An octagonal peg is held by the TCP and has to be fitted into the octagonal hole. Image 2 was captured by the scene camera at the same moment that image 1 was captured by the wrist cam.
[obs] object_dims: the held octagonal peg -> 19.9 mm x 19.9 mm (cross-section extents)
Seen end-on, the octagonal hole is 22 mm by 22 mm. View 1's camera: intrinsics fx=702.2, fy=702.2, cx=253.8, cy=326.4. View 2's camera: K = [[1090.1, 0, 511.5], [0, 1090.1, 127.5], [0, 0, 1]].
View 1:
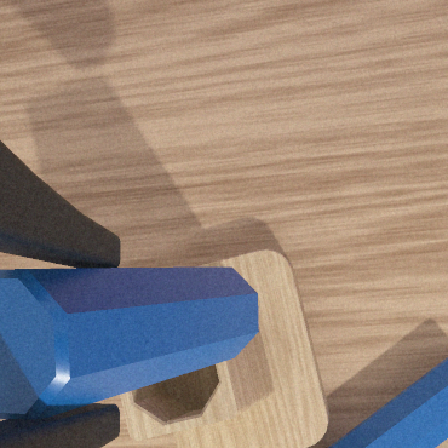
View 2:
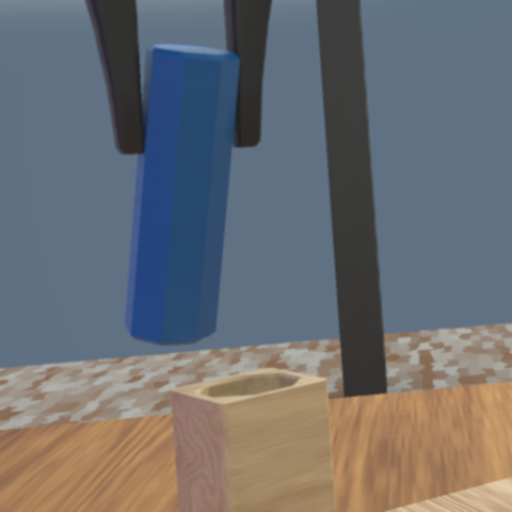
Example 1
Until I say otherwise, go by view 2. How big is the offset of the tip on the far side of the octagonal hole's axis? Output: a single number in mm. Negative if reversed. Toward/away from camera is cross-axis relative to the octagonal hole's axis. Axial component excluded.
11
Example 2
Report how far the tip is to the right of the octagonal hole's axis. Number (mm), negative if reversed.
-17
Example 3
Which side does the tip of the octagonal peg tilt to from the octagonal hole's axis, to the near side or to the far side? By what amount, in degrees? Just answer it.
11 degrees to the far side
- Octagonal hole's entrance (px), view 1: [171, 373]
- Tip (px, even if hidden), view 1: [218, 312]
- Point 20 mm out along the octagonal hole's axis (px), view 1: [145, 378]
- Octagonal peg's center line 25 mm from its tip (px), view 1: [163, 320]
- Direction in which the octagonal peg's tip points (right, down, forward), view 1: [0.36, -0.08, 0.93]
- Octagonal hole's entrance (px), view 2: [248, 384]
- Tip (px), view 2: [170, 332]
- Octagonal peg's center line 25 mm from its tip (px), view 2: [178, 232]
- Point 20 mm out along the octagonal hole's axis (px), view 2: [242, 300]
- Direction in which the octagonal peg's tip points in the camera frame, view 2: [-0.12, 0.98, 0.13]
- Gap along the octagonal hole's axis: 13 mm
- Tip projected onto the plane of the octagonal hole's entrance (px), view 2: [173, 385]
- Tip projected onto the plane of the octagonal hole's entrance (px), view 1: [229, 314]
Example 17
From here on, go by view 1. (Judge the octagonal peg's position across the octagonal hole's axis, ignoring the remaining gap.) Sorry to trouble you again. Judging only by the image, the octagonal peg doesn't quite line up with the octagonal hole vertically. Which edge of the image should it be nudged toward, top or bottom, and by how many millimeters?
Bottom, 14 mm
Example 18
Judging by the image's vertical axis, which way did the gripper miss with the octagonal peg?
Up
